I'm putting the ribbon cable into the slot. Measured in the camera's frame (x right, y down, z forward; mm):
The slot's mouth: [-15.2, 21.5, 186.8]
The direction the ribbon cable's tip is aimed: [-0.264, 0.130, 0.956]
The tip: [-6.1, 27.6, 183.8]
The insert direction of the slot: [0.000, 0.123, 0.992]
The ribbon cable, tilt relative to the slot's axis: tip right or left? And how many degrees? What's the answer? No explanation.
15° left

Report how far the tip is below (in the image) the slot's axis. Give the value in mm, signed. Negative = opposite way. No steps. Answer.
+6.4

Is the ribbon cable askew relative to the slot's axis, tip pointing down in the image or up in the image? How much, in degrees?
1° down

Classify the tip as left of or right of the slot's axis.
right
